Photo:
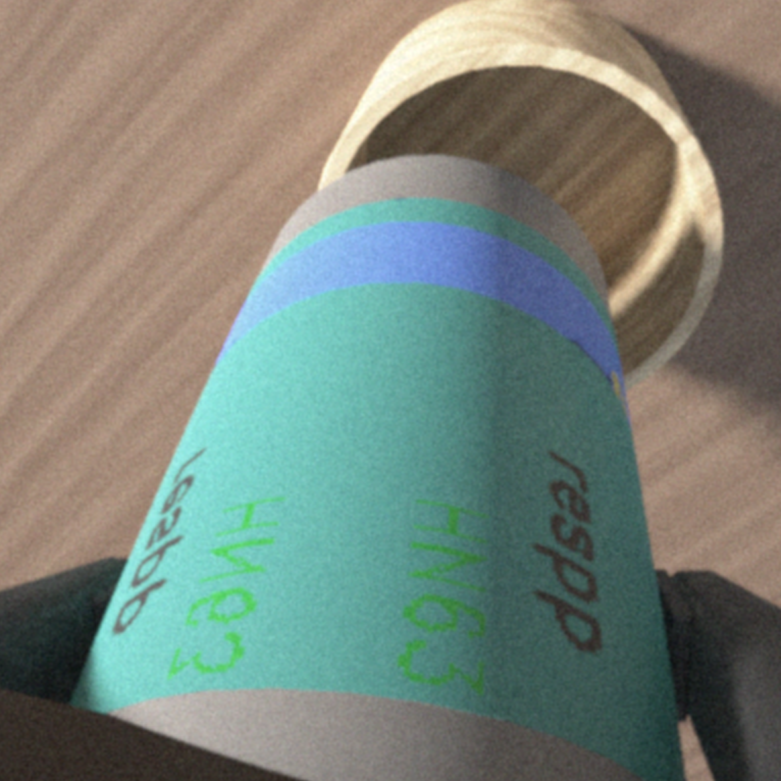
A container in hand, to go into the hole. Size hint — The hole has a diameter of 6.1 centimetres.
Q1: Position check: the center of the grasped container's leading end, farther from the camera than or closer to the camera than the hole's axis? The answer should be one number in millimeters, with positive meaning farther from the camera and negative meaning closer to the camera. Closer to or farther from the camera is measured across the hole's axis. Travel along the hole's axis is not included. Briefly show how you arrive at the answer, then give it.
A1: Leading end at (434, 313), hole at (518, 249)
Gap along the axis ≈ 7.0 mm
Pushed straight in, it lands at (437, 293)
Its miss has a component of 51.5 px farther from the camera
Scale that way ≈ 5.51 px/mm
Offset = 51.5 / 5.51 = 9.3 mm
So: 9.3

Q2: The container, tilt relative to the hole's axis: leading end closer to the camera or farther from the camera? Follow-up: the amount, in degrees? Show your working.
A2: Leading end at (434, 313)
50 mm back along its center line: (404, 530)
If it were straight, that would be at (400, 522)
The difference has a component of 8.1 px farther from the camera
At about 6.41 px/mm, that's 8.1 / 6.41 = 1.3 mm
Its tail end leans asin(1.3 / 50) = 1° that way, so its leading end points closer to the camera
So: Closer, 1°

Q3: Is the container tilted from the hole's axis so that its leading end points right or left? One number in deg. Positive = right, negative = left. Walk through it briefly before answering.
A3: Leading end at (434, 313)
50 mm back along its center line: (404, 530)
If it were straight, that would be at (400, 522)
The difference has a component of 4.9 px right
At about 8.67 px/mm, that's 4.9 / 8.67 = 0.6 mm
Its tail end leans asin(0.6 / 50) = 1° that way, so its leading end points left
So: -1

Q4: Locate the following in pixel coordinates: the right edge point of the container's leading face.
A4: (593, 327)

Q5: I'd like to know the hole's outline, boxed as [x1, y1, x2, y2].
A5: [331, 66, 705, 405]

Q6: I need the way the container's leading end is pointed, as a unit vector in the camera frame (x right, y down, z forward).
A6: [0.00, -0.48, 0.88]

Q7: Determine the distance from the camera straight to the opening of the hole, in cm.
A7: 15.4 cm

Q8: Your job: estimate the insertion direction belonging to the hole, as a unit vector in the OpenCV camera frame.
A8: [0.01, -0.46, 0.89]

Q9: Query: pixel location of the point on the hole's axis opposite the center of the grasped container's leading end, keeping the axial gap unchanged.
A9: (518, 268)
